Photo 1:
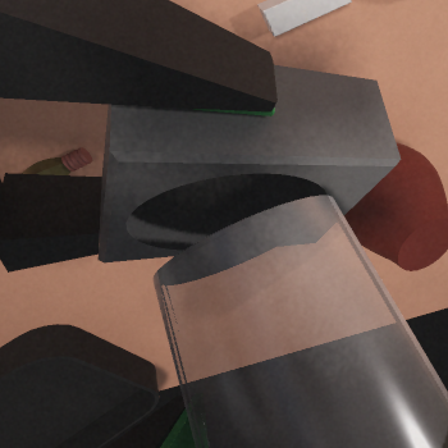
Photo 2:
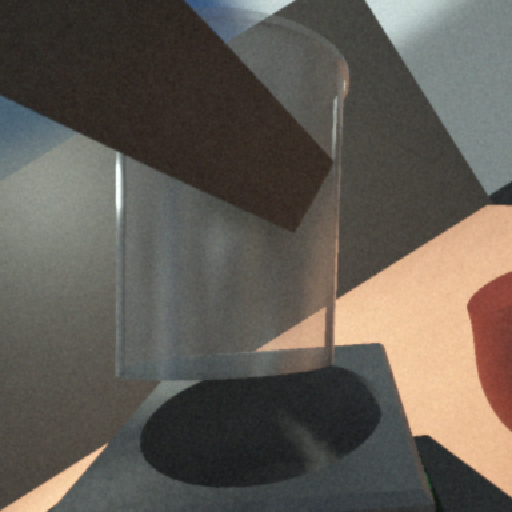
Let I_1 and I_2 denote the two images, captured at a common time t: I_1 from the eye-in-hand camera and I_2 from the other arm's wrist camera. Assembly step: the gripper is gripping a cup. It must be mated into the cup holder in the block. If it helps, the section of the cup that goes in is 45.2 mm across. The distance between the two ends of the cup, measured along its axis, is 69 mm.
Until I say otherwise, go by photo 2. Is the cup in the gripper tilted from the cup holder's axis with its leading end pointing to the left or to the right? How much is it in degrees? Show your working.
Leading end at [229, 366]
30 mm back along its center line: [232, 229]
If it were straight, that would be at [218, 228]
The difference has a component of 13.4 px to the right
At about 4.55 px/mm, that's 13.4 / 4.55 = 2.9 mm
Its tail end leans asin(2.9 / 30) = 6° that way, so its leading end points to the left
=> 6° left
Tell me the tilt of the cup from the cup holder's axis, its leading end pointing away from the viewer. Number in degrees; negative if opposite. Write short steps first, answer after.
If it were straight, the cup would be seen about 69° from end-on
It's seen about 85° from end-on
Its tail end leans 85 - 69 = 16° away from the viewer, so its leading end points toward the viewer
=> -16
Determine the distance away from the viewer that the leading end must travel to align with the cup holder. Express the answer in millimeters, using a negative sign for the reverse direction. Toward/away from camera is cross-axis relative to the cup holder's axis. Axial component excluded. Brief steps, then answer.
Photo 2: leading end at [229, 366], cup holder at [265, 408]
Photo 1: leading end at [251, 239], cup holder at [235, 216]
Let g be the gap along the axis, d the offset away from photo 2's camera, and s the offset to the right in photo 2
s ≈ -6.9 mm
In photo 2 it looks 9.5 mm out along the axis: 0.9 g + 0.44 d + 0.02 s = 9.5
In photo 1 it looks 3.2 mm across the axis (right is positive): 1.0 d - 0.05 s = 3.2
Solving: g = 9.3 mm, d = 2.9 mm
=> -2.9
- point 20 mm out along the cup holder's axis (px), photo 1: [243, 291]
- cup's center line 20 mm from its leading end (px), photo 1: [283, 314]
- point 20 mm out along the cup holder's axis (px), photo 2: [258, 316]
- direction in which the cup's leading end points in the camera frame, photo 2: [0.03, 0.96, -0.26]
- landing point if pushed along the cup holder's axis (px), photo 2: [233, 408]
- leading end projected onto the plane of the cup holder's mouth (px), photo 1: [247, 205]
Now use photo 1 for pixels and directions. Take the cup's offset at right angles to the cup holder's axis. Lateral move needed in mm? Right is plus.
-3.3 mm
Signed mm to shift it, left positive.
3.3 mm
